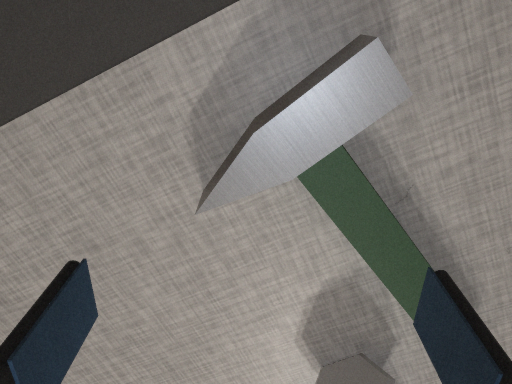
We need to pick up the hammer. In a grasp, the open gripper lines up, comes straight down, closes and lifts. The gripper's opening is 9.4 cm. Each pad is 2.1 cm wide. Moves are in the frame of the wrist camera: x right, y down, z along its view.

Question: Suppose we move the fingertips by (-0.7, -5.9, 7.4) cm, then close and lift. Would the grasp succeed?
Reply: No
